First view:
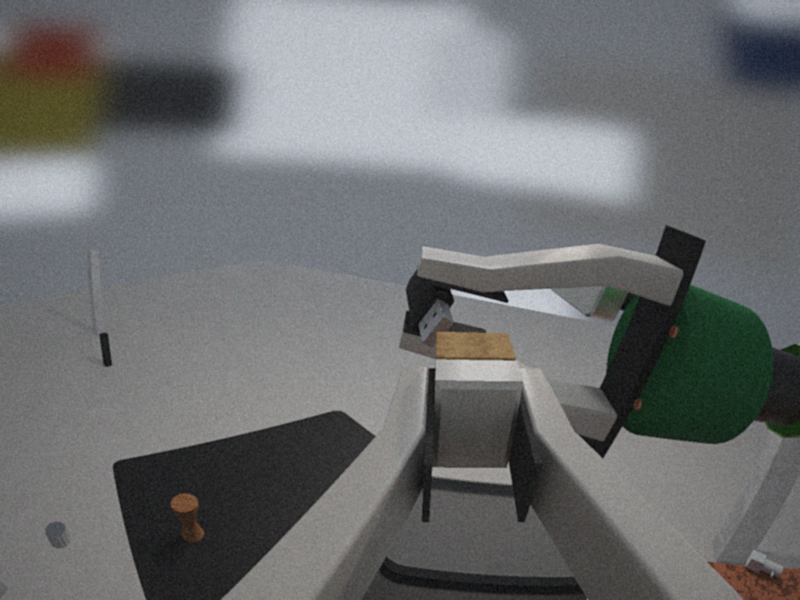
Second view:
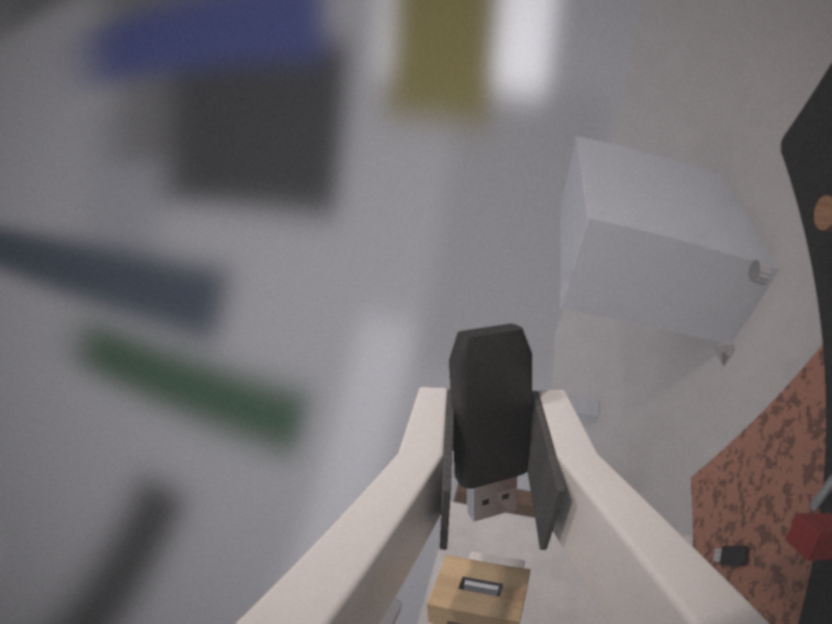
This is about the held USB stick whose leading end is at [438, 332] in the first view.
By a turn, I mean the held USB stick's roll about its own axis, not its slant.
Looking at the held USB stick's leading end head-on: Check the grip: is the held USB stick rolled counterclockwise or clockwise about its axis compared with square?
clockwise
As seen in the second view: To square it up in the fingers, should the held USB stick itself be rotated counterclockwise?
no
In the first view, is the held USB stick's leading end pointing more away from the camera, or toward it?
toward
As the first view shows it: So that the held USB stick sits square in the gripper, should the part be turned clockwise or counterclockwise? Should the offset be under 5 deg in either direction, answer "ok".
counterclockwise
